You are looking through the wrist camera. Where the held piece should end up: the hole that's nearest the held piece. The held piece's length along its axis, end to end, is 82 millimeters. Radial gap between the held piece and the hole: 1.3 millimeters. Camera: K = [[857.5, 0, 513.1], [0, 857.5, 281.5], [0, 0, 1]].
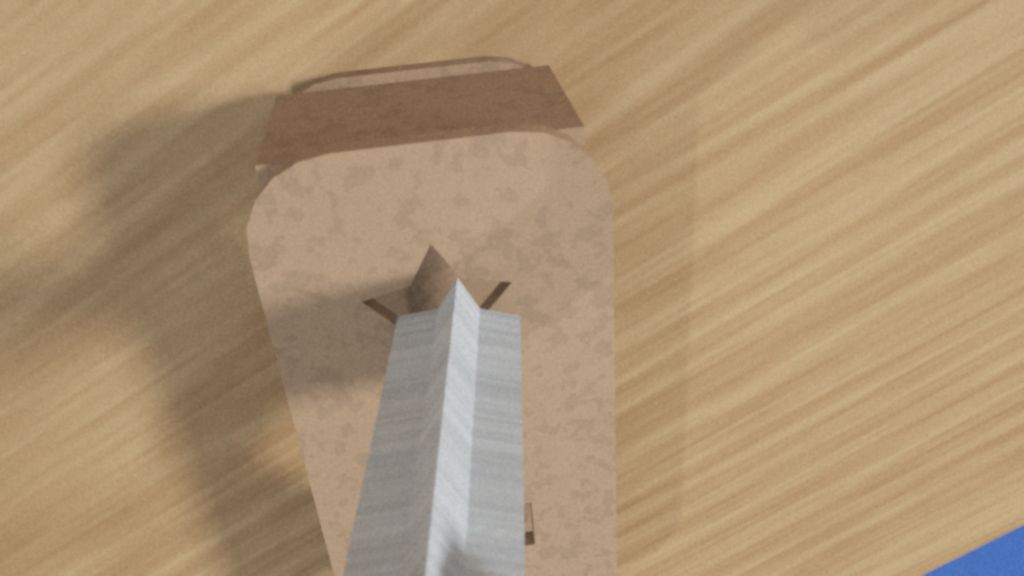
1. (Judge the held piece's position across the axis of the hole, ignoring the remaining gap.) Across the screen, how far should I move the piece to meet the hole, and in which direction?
2.8 mm to the left
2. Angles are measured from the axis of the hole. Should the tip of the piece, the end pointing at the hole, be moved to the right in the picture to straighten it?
No
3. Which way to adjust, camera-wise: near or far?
Near.
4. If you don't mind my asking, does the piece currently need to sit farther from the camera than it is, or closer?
closer
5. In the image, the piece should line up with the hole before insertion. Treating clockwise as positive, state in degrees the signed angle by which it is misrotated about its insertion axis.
+4°
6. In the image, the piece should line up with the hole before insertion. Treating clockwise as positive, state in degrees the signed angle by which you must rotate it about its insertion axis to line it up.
-4°
